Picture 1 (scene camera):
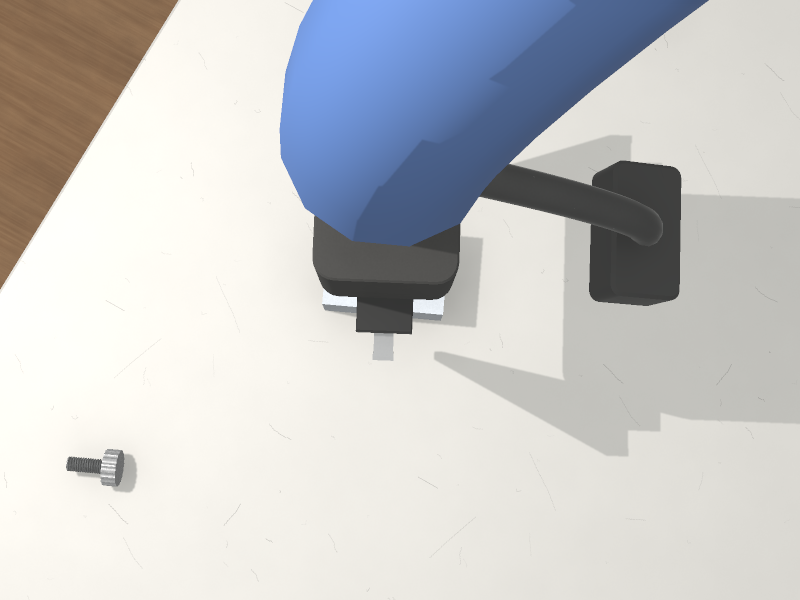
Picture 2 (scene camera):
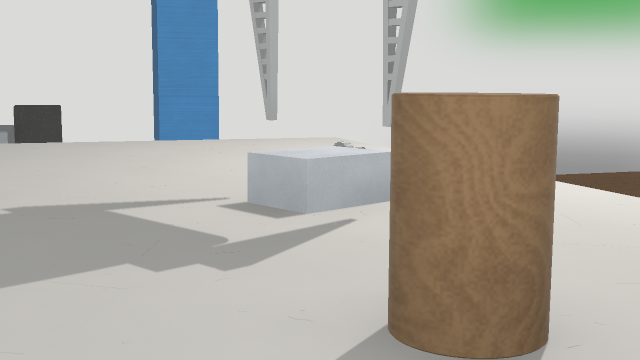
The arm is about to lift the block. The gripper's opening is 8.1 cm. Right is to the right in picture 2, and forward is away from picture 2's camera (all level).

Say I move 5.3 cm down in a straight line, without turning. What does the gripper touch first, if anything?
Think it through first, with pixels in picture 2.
Path of the gripper's tip: [326, 123] to [325, 221]
Height above the table: 4.3 cm to -1.0 cm
After 4.3 cm, a finger hits the table at [277, 194].
Answer: The table
